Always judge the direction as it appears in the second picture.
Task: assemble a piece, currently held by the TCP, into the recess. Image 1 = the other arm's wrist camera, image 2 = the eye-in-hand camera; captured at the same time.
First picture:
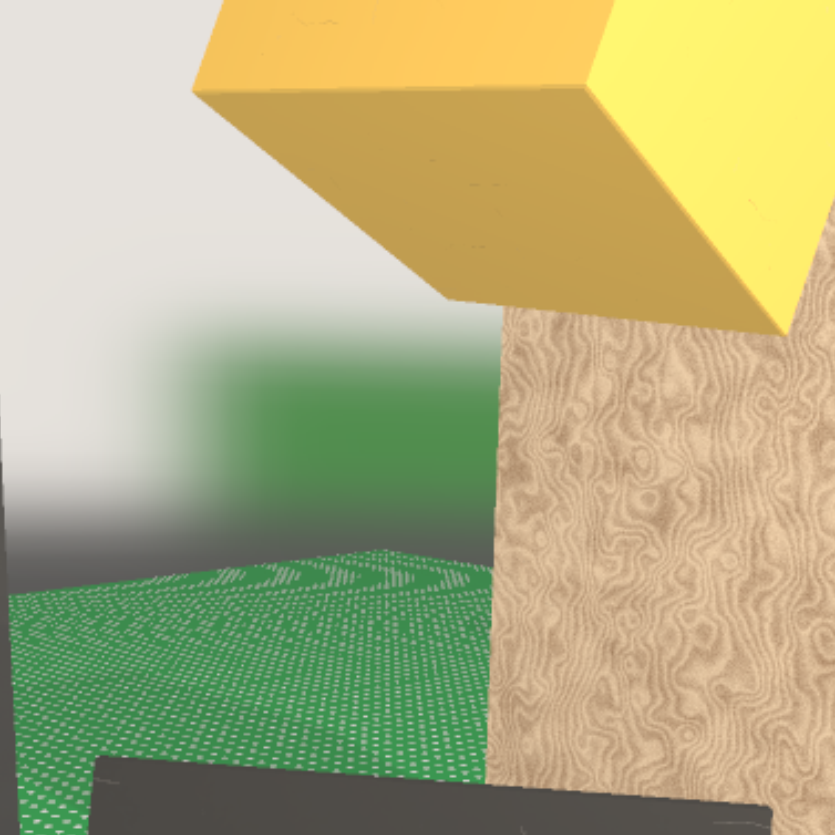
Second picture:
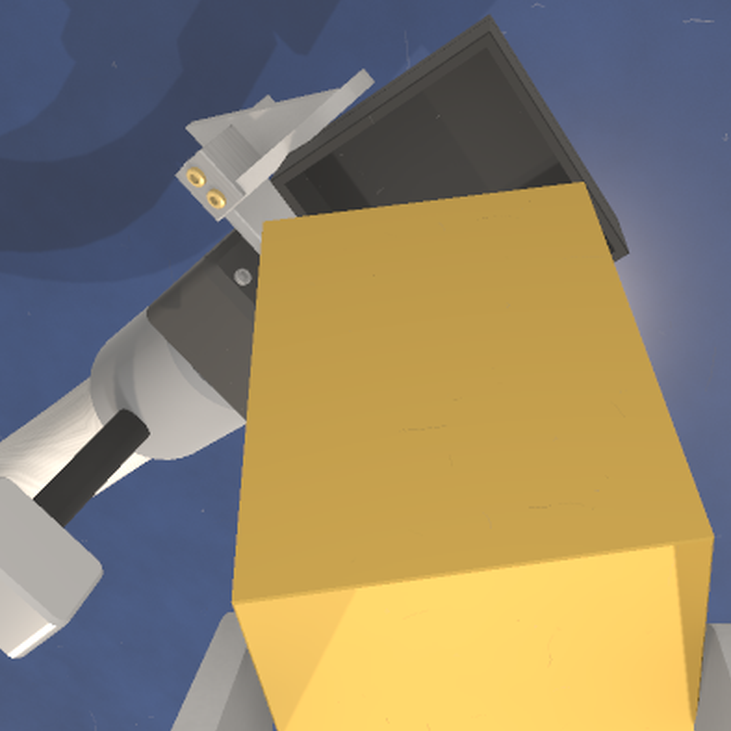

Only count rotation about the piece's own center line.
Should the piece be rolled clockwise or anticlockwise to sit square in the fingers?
clockwise
